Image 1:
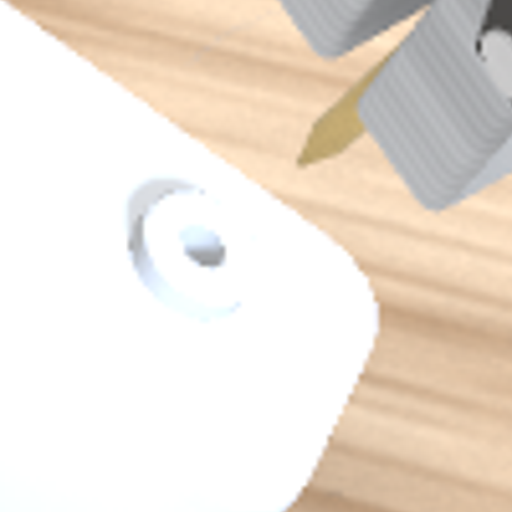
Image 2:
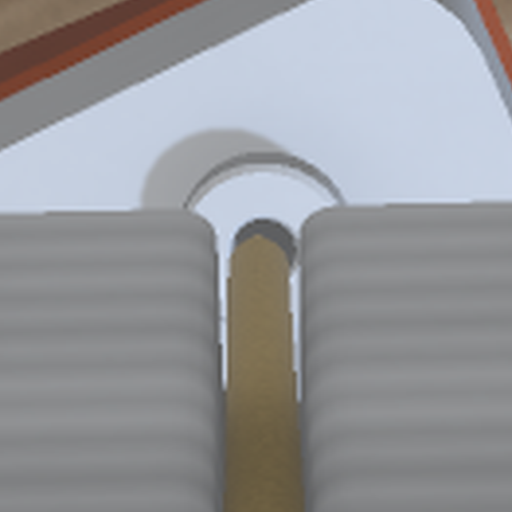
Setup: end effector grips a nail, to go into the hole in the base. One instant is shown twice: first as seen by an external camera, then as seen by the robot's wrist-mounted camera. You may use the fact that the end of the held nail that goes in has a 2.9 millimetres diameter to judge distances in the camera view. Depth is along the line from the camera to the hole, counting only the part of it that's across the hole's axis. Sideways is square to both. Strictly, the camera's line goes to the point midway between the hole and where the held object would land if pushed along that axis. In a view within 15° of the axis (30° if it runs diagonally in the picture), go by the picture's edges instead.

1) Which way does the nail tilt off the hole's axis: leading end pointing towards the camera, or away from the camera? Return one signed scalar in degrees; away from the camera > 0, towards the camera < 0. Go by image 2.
-0.4

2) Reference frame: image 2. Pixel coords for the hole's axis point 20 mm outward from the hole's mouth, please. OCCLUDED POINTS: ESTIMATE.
x=236, y=387

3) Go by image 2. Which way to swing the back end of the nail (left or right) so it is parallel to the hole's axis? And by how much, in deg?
4.2° left

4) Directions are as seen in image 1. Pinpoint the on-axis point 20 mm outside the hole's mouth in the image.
x=338, y=92

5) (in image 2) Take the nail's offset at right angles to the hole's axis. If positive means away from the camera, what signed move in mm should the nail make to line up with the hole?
+3.5 mm

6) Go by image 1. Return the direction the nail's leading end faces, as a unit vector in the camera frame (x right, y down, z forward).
[-0.41, 0.60, 0.69]

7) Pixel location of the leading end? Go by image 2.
x=257, y=238

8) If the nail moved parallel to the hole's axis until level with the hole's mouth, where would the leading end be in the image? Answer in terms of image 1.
x=239, y=231

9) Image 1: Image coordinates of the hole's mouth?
x=204, y=243

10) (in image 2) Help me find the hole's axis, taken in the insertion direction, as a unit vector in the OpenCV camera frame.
[0.05, -0.42, 0.91]

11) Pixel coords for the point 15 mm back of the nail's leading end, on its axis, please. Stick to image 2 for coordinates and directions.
x=260, y=352

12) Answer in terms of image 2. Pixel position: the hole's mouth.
x=263, y=251

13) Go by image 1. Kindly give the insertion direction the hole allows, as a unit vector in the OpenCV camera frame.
[-0.39, 0.66, 0.65]

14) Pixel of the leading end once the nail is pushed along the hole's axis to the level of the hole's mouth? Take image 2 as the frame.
x=268, y=187

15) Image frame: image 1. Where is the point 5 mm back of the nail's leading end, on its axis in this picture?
x=335, y=131

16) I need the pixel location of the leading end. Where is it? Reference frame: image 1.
x=299, y=164

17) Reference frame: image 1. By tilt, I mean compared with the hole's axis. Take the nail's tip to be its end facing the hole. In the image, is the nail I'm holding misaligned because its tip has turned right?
No

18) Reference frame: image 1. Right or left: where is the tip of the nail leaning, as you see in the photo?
left
